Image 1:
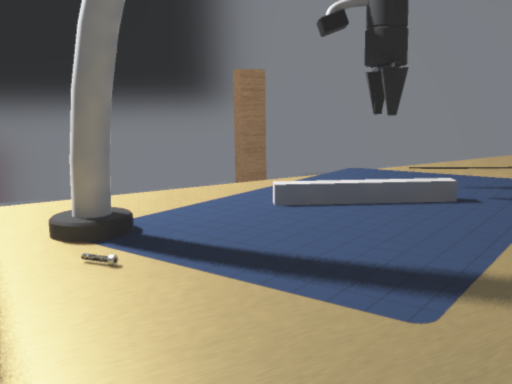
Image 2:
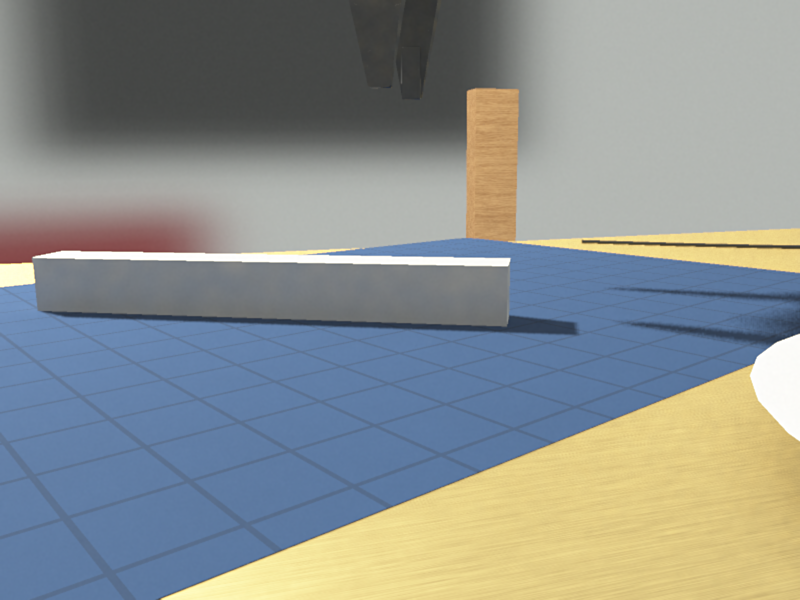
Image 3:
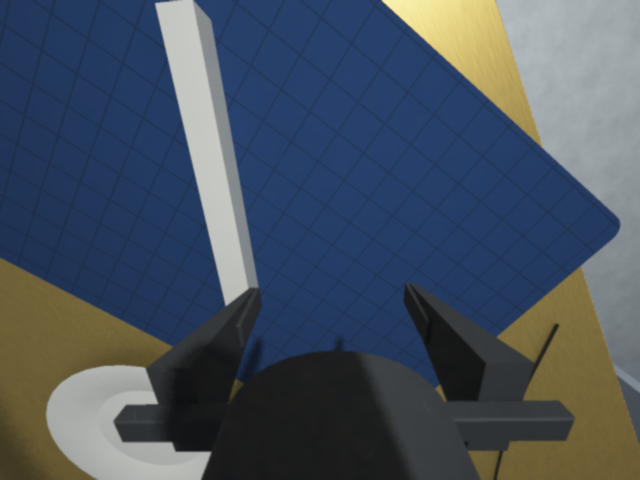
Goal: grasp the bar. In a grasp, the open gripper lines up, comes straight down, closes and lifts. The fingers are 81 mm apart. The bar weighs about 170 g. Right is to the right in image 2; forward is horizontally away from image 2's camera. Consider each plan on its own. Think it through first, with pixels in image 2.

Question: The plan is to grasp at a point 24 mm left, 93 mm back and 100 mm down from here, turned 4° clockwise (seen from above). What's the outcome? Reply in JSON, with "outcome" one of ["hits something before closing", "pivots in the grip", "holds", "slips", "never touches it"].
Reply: Open fingertips: (322, 294) and (378, 269)
Their height above the table: 18 mm
Way in: clear.
The fingers overlap it by 11 mm from their tips.
Width at the pads: 27 mm
Once gripped, the pads press on it about 5° from head-on.
Weight: about 170 g
Center of mass: (265, 285), 48 mm horizontally from the middle of where it's gripped
The pads can hold that.
Answer: {"outcome": "holds"}

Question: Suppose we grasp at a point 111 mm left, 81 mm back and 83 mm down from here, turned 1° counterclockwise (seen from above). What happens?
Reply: Open fingertips: (145, 257) and (220, 238)
Their height above the table: 35 mm
Way in: clear.
Between the pads: nothing. They close 6 mm short of it.
Answer: The fingers miss it, and close on air.

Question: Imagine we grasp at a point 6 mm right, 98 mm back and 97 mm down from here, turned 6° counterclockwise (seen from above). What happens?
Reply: Open fingertips: (401, 290) and (417, 264)
Their height above the table: 21 mm
Way in: clear.
The fingers overlap it by 8 mm from their tips.
Width at the pads: 26 mm
Once gripped, the pads press on it about 5° from head-on.
Weight: about 170 g
Center of mass: (265, 285), 78 mm horizontally from the middle of where it's gripped
The pads can hold that.
Answer: It's held firmly, and lifts cleanly.

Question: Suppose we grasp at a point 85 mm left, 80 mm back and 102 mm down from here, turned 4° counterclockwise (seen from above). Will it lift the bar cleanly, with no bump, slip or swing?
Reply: Open fingertips: (206, 296) and (263, 270)
Their height above the table: 16 mm
Way in: clear.
The fingers overlap it by 13 mm from their tips.
Width at the pads: 25 mm
Once gripped, the pads press on it head-on.
Weight: about 170 g
Center of mass: (265, 285), 15 mm horizontally from the middle of where it's gripped
The pads can hold that.
Answer: Yes

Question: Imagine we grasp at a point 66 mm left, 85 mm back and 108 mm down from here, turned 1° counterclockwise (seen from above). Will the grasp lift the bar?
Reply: Open fingertips: (242, 309) and (299, 281)
Their height above the table: 11 mm
Way in: clear.
The fingers overlap it by 19 mm from their tips.
Width at the pads: 25 mm
Once gripped, the pads press on it head-on.
Weight: about 170 g
Center of mass: (265, 285), 5 mm horizontally from the middle of where it's gripped
The pads can hold that.
Answer: Yes
